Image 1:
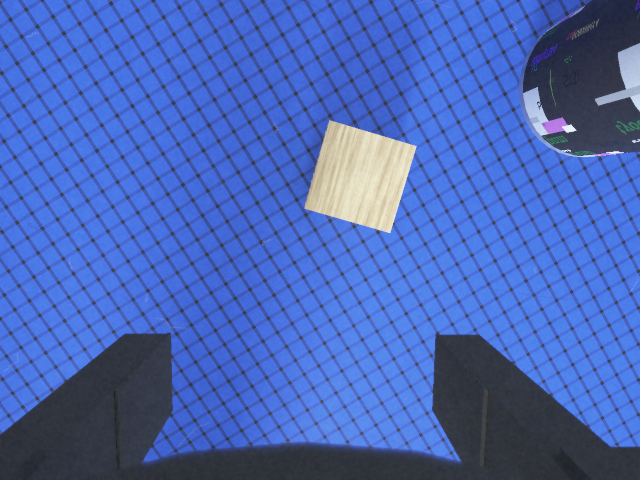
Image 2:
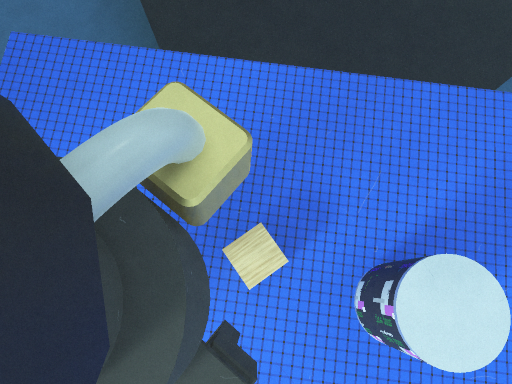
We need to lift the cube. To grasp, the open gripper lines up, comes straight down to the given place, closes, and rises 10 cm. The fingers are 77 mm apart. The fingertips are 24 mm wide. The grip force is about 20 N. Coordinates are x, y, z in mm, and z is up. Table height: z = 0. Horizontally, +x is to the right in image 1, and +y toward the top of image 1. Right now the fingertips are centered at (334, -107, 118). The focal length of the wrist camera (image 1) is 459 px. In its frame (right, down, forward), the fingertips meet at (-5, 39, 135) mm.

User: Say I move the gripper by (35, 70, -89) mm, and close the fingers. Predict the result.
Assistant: It's held firmly, and lifts cleanly.

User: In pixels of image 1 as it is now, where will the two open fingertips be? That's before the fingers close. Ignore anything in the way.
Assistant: (296, 152) and (458, 155)

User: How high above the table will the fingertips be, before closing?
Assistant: 29 mm

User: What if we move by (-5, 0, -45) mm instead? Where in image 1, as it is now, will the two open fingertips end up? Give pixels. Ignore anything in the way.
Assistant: (192, 325) and (389, 326)

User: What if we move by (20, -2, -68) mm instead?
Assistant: (263, 314) and (436, 314)

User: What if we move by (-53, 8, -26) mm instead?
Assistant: (36, 320) and (262, 321)

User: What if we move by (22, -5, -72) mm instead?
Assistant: (268, 317) and (437, 317)

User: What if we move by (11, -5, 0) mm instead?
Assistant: (209, 386) and (468, 386)

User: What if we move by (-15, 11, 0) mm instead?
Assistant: (118, 336) and (384, 337)
